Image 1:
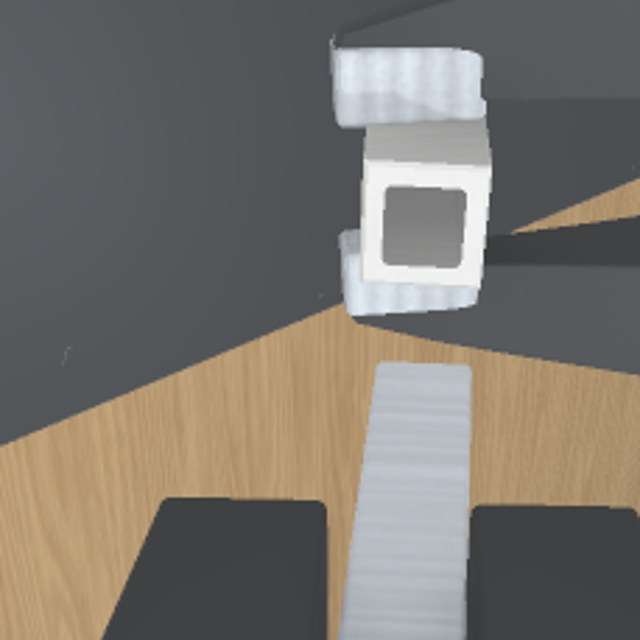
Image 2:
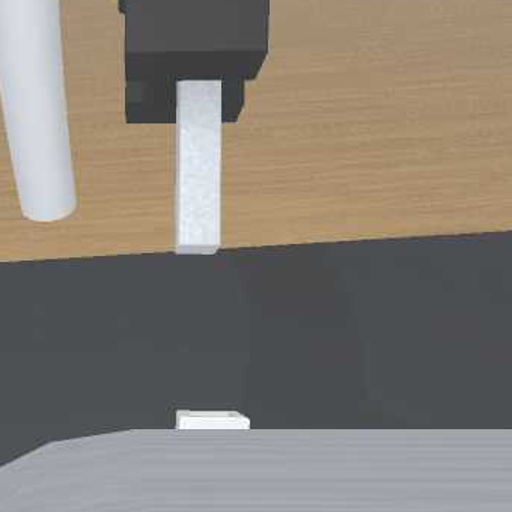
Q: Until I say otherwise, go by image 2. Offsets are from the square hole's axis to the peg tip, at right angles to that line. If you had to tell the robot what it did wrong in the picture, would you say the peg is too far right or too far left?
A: I'd say it's too far left.
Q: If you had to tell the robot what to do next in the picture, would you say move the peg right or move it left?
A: I'd say move it right.
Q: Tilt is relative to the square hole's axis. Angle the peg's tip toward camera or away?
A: away
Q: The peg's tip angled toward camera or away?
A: toward
